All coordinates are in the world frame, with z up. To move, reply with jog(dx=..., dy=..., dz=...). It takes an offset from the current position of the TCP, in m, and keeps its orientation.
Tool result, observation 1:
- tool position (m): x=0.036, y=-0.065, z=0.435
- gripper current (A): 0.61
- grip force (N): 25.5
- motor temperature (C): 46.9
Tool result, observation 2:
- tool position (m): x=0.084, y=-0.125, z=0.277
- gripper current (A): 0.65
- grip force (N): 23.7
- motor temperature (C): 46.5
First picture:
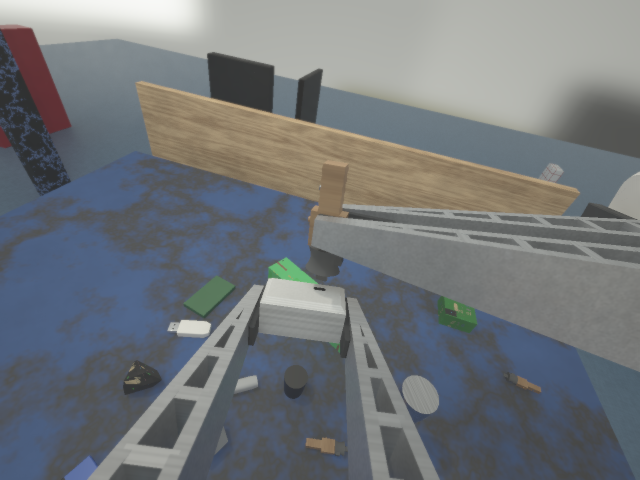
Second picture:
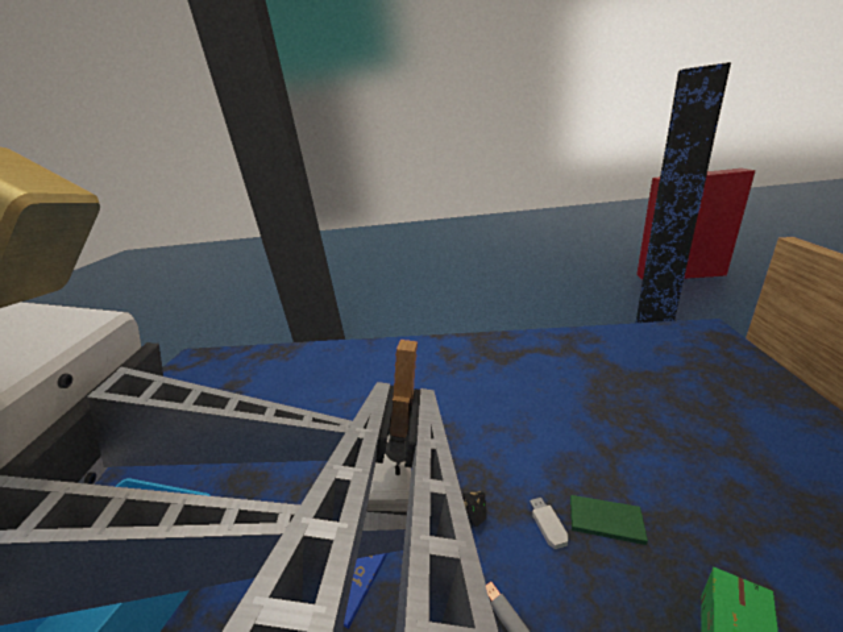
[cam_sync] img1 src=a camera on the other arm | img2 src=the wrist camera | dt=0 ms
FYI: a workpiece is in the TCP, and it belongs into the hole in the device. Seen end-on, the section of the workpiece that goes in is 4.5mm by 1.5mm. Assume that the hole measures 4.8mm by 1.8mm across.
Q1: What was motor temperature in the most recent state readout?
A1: 46.5 C
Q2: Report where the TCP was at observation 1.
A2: x=0.036, y=-0.065, z=0.435
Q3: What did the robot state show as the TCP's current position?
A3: x=0.084, y=-0.125, z=0.277
